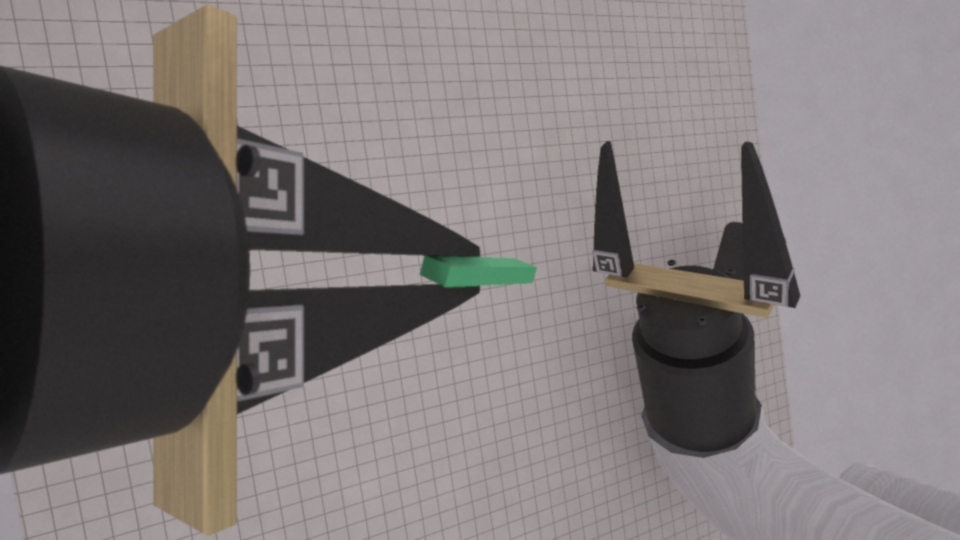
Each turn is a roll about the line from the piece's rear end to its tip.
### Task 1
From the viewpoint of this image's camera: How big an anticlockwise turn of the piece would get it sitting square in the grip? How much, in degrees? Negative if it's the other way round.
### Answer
19.1
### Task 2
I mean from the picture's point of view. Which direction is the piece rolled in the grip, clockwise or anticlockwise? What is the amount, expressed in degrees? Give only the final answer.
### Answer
19.1° clockwise
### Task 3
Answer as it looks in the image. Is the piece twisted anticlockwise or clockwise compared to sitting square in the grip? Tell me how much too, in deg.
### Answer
19.1° clockwise
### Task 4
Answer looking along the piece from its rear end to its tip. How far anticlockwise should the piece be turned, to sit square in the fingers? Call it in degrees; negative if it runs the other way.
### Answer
19.1
